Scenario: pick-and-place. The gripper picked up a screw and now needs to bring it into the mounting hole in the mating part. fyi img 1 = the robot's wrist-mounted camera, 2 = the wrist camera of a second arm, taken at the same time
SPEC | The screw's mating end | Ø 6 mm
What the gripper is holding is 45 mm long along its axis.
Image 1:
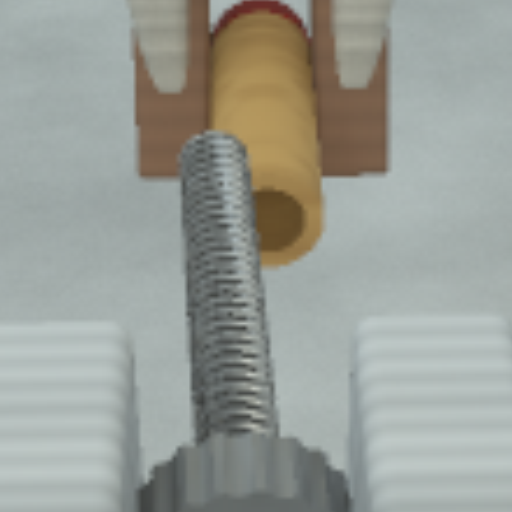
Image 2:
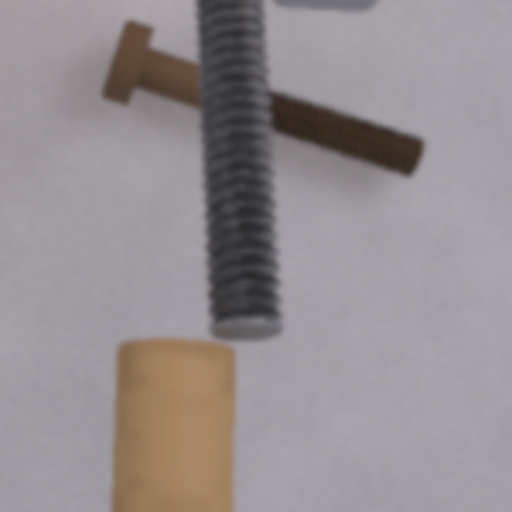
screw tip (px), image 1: [213, 158]
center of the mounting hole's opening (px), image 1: [267, 221]
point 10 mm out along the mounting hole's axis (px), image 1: [270, 290]
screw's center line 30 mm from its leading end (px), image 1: [234, 405]
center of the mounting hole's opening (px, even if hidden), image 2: [175, 349]
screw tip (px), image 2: [246, 333]
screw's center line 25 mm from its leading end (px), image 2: [231, 48]
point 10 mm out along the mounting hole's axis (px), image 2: [178, 235]
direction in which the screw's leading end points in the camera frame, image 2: [-0.02, 0.96, -0.29]
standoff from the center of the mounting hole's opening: 0.3 mm
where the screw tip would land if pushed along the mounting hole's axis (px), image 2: [246, 338]
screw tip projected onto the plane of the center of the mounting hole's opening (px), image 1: [213, 156]
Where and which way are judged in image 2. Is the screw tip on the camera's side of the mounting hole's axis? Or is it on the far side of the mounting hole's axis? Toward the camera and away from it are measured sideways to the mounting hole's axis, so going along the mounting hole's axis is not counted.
camera's side
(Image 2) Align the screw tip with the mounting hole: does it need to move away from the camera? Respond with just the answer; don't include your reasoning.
yes
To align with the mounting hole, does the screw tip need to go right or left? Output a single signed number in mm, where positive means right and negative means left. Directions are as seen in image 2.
-5.6
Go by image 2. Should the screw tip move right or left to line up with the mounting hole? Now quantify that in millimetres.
left, 5.6 mm
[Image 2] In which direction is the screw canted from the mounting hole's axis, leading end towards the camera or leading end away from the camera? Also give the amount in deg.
towards, 2°
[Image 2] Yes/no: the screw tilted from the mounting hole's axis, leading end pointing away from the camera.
no
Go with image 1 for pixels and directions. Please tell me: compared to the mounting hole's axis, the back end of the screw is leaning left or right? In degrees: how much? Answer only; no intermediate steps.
right, 3°
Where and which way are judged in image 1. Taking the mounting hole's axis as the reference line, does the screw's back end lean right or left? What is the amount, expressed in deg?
right, 3°
